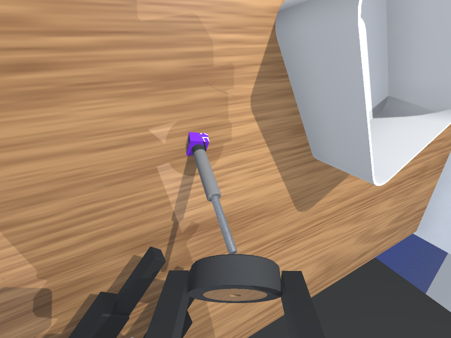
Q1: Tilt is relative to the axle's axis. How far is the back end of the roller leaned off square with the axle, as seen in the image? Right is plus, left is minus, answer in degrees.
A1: -19°

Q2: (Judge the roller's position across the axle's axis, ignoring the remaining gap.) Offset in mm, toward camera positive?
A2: 7 mm

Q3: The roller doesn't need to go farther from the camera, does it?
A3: Yes, it does.

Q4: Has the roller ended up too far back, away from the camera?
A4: No

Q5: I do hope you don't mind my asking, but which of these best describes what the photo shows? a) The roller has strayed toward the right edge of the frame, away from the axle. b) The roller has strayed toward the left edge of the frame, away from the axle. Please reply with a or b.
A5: b

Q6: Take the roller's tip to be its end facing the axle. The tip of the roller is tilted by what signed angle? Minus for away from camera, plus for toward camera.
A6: -3°
